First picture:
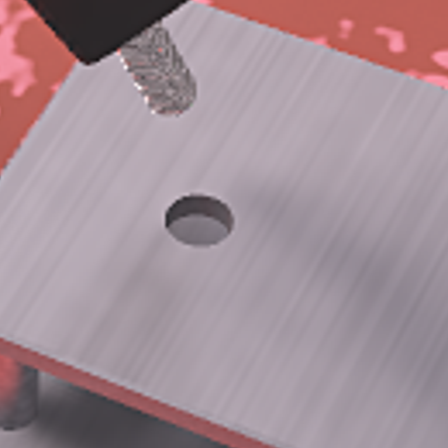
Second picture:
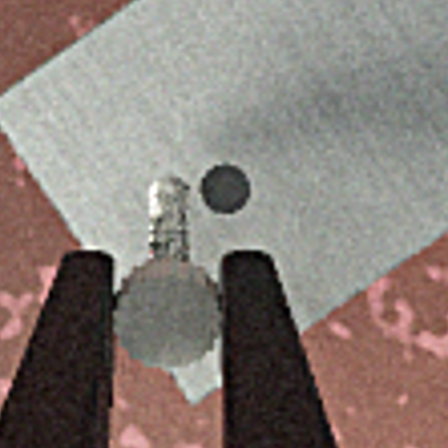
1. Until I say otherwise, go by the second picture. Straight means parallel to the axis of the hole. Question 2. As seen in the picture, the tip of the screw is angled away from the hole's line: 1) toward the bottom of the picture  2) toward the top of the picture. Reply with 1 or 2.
2
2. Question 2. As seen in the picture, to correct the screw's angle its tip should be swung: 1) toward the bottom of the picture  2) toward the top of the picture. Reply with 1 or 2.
1
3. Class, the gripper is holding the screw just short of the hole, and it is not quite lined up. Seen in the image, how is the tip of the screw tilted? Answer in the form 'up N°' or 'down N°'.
up 23°
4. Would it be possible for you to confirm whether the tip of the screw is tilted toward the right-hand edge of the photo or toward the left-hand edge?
It is tilted toward the left-hand edge.
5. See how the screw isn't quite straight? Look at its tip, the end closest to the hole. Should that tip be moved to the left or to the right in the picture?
Right
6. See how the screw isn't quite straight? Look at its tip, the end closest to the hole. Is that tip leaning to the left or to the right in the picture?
Left
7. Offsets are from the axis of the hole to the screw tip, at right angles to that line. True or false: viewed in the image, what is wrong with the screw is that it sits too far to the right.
False
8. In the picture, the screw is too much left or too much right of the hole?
Too much left
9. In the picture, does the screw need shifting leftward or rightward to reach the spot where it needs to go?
It needs shifting rightward.
